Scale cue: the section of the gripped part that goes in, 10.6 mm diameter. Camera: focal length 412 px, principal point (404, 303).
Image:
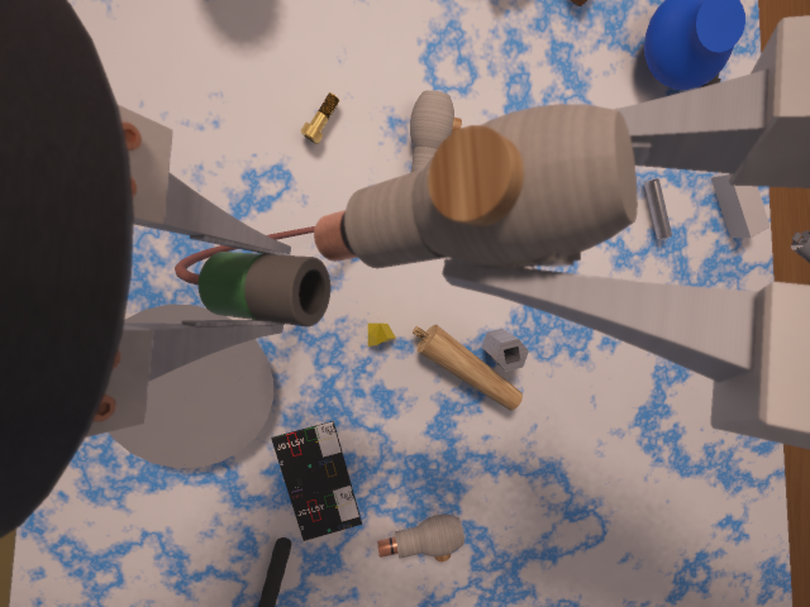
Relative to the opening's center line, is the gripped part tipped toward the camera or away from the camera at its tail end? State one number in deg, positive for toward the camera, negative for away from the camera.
16
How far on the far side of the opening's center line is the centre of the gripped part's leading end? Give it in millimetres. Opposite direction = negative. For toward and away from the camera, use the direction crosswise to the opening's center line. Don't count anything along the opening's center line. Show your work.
Tip at (331, 238), opening at (312, 292)
Gap along the axis ≈ 10.0 mm
Pushed straight in, it lands at (294, 237)
Its miss has a component of 21.0 px toward the camera
Scale that way ≈ 2.4 px/mm
Offset = 21.0 / 2.4 = 8.8 mm
Answer: -8.8
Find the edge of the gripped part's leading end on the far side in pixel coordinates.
(346, 240)
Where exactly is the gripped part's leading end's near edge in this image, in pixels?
(314, 237)
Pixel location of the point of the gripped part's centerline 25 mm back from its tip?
(420, 217)
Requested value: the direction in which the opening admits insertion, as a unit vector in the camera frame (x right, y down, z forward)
[-0.93, -0.09, 0.36]
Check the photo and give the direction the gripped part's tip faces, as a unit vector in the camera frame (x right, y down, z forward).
[-0.79, 0.07, 0.61]
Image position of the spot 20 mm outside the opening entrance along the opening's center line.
(383, 298)
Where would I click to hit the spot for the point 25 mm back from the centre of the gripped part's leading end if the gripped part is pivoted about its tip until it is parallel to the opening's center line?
(436, 243)
